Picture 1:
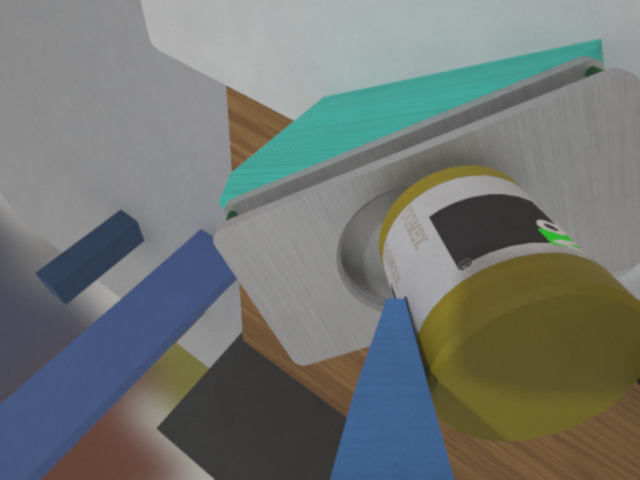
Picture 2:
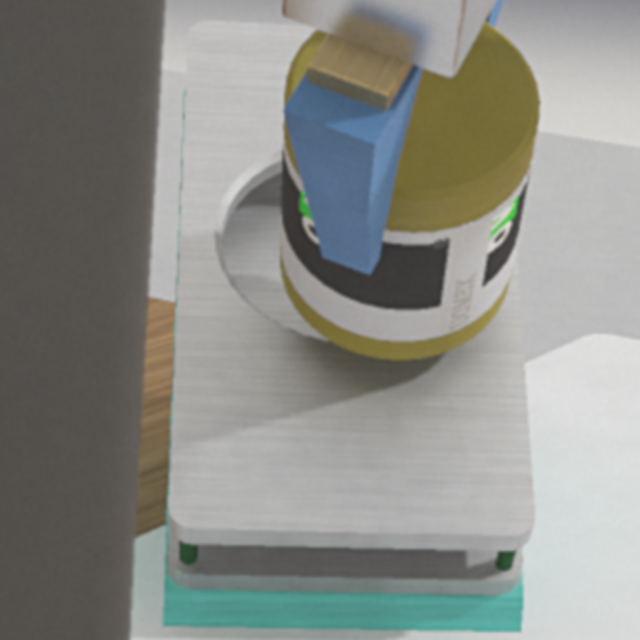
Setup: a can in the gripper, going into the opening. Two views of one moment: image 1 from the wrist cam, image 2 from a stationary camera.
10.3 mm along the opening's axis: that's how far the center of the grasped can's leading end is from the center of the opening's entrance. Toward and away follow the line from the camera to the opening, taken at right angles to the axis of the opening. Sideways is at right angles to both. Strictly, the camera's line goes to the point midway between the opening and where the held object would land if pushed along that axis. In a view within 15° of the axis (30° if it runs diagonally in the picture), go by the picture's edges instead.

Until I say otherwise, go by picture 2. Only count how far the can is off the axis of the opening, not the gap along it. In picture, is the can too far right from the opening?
Yes
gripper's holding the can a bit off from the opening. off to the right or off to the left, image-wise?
to the right
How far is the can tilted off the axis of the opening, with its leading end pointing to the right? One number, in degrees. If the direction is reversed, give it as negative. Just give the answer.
1
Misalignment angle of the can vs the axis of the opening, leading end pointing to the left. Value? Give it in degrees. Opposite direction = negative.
-1
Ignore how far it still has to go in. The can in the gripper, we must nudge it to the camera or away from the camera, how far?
Away from the camera, 16.4 mm.
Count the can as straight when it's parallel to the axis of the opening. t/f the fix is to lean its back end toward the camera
false
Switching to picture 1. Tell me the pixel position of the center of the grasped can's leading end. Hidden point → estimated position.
(452, 233)
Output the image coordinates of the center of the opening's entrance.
(416, 256)
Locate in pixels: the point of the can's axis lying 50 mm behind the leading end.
(501, 312)
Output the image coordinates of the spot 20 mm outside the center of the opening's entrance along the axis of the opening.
(424, 282)
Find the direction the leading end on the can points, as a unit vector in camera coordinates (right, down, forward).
[-0.08, -0.54, 0.84]
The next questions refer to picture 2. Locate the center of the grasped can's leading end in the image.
(395, 266)
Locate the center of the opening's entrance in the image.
(346, 238)
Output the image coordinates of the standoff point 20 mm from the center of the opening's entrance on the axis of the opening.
(351, 193)
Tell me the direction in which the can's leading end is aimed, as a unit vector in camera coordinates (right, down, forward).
[-0.11, 0.52, 0.85]
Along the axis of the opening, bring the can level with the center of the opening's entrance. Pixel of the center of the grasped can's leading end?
(392, 288)
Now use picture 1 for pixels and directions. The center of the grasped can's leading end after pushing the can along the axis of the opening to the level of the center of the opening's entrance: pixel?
(446, 221)
